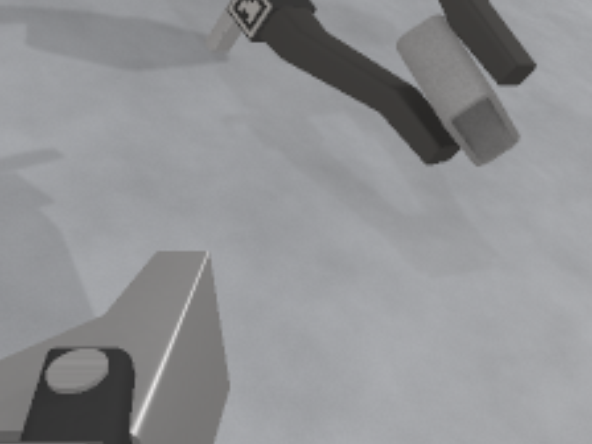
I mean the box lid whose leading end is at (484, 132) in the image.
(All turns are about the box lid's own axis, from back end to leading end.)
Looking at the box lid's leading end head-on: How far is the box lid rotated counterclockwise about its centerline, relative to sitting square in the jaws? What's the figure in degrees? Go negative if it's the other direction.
-27.1

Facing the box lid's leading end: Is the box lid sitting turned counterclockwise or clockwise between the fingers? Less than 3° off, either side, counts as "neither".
clockwise

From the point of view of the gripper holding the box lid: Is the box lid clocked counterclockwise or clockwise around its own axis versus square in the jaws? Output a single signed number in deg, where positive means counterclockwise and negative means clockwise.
27.1

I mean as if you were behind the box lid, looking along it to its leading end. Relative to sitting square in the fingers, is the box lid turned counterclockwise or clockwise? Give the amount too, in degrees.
27.1° counterclockwise
